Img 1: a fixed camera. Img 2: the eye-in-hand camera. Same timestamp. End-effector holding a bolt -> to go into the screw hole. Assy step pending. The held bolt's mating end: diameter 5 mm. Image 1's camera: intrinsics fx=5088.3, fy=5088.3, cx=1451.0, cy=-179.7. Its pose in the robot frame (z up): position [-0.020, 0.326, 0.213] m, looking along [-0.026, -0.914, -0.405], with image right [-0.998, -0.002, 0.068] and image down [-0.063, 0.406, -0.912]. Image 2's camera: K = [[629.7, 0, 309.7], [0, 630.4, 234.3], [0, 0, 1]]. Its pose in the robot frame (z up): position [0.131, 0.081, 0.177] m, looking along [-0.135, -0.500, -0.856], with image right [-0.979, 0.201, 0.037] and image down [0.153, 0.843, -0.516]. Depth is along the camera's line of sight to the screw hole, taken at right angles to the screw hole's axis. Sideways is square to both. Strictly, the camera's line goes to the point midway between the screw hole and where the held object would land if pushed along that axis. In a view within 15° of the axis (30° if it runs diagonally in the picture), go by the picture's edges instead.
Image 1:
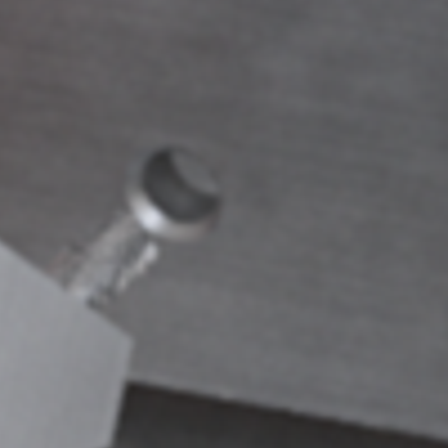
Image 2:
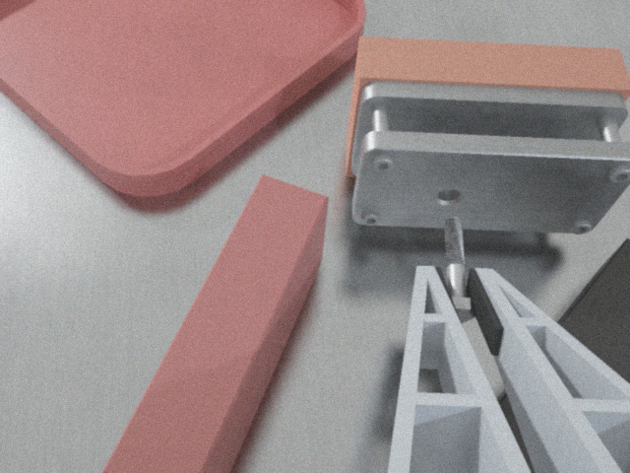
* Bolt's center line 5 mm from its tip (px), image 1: (93, 270)
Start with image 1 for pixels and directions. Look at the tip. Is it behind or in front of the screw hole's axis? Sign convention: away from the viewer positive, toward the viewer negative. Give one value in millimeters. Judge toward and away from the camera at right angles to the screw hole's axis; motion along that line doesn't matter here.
-0.5
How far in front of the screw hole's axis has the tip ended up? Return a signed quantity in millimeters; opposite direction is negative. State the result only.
+0.5
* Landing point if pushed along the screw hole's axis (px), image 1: (179, 191)
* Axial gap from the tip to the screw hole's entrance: 8.3 mm
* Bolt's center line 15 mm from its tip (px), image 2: (455, 266)
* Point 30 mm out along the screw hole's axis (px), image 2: (458, 289)
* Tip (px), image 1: (128, 242)
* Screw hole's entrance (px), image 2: (448, 197)
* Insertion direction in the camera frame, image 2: [0.03, -0.86, 0.52]
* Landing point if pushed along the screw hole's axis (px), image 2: (450, 197)
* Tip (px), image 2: (453, 221)
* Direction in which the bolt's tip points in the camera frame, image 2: [0.08, -0.83, 0.55]
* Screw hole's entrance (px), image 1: (173, 192)
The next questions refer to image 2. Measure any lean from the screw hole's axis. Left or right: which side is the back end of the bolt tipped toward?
Left
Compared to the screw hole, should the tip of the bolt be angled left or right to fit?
Left.
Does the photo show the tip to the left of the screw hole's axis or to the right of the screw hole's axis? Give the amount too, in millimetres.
0.5 mm right
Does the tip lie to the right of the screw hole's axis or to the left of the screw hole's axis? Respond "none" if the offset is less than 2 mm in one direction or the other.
none
